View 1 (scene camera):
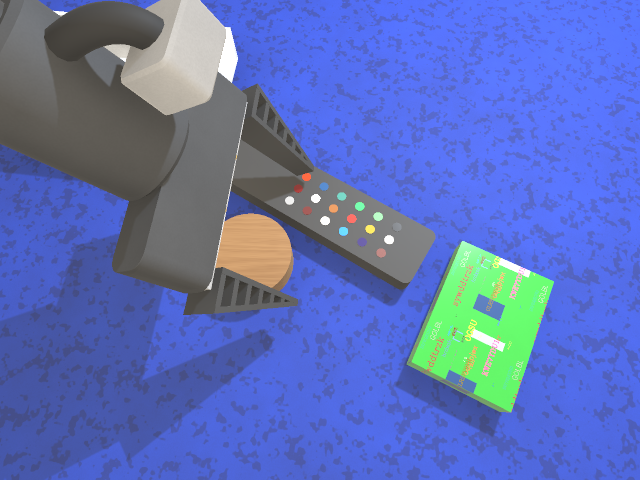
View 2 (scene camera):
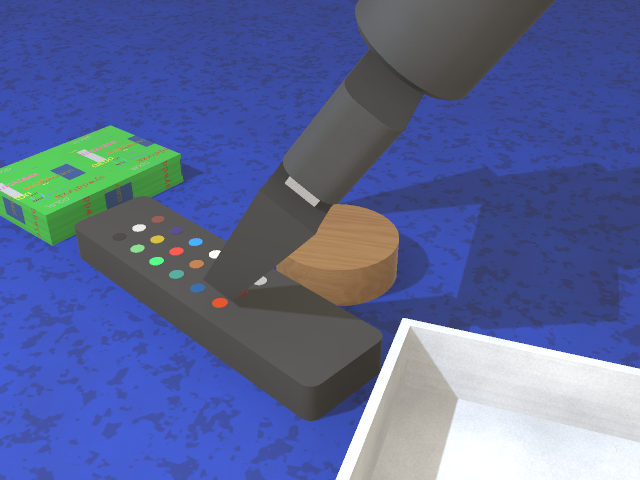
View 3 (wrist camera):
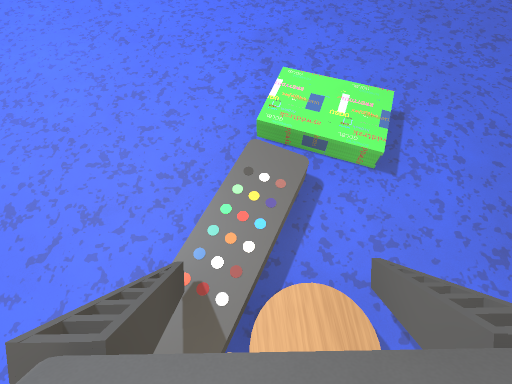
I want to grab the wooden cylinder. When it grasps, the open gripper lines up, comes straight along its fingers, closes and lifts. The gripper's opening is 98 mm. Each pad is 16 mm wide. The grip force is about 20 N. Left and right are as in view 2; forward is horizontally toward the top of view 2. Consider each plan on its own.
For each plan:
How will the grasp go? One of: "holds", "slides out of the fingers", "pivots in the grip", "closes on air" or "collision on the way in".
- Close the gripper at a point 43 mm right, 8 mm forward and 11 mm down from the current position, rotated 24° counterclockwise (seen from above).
holds
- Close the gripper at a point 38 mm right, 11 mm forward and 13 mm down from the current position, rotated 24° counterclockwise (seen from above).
holds
